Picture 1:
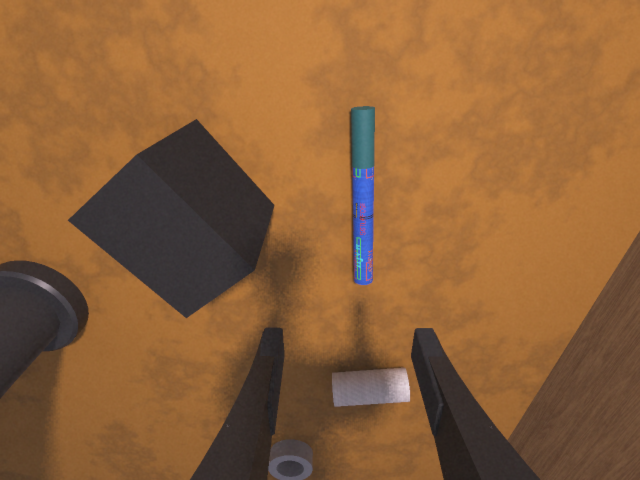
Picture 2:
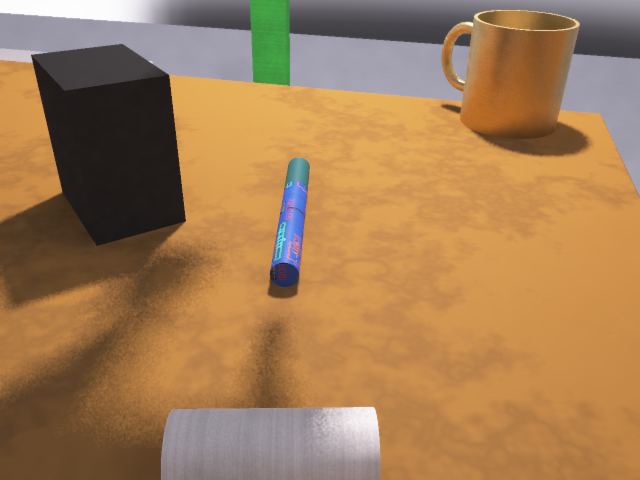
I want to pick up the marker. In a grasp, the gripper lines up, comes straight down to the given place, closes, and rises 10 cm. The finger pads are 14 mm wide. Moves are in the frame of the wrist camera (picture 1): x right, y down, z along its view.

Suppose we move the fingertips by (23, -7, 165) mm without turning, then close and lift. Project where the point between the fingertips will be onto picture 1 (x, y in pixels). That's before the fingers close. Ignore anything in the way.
(359, 281)

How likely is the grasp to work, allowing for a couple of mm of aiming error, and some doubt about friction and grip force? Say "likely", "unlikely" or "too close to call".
likely
